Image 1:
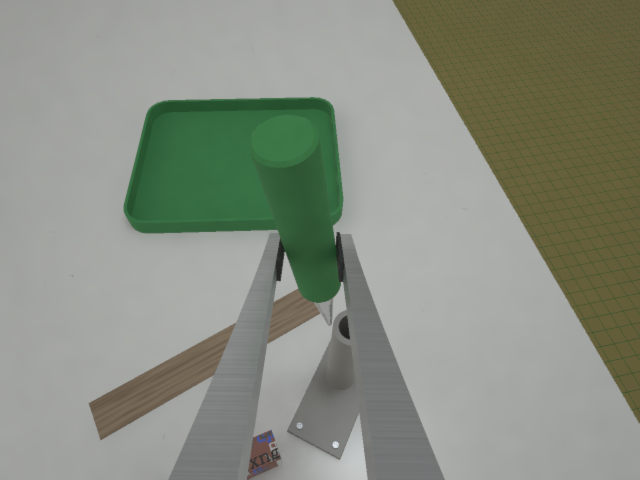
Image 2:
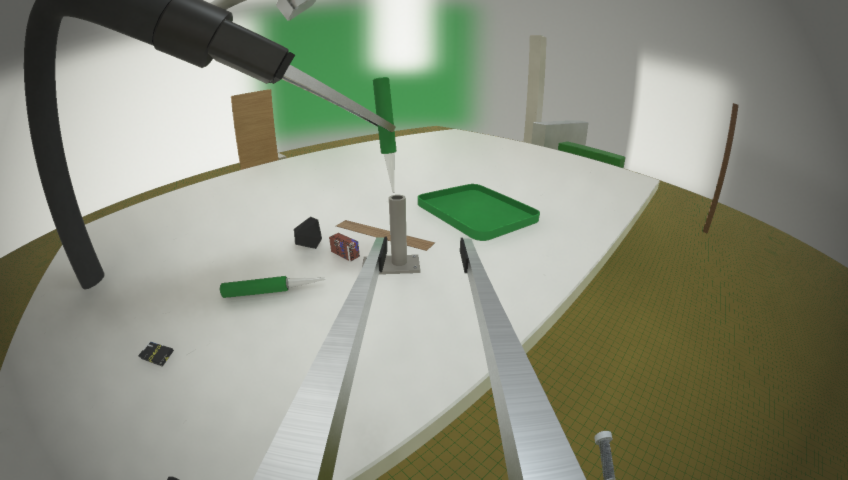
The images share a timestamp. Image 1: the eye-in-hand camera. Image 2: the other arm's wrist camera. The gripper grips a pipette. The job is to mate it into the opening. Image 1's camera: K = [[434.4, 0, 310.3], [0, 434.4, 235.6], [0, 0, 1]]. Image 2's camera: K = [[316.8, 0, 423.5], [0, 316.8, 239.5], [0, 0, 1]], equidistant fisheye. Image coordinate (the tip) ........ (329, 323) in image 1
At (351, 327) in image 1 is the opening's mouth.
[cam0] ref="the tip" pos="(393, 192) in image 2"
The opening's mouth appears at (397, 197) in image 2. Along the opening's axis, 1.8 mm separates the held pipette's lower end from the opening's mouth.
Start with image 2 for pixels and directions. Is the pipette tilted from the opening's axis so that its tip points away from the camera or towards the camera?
Towards
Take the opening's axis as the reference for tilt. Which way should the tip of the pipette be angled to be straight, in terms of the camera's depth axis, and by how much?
Away from the camera, 6°
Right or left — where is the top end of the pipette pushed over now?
It is pushed over to the left.
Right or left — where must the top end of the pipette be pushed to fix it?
It must be pushed to the right.
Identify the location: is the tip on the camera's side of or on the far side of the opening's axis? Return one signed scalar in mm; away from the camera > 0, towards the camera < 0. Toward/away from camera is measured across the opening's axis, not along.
+10
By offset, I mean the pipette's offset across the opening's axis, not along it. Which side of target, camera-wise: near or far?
Far.
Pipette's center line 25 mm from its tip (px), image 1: (324, 302)
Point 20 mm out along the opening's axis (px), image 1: (355, 309)
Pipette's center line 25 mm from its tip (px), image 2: (390, 170)
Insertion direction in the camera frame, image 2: [0.00, 0.88, 0.48]
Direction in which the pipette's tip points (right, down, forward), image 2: [0.09, 0.92, 0.38]
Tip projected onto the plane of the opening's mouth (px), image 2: (393, 194)
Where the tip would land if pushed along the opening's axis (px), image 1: (329, 324)
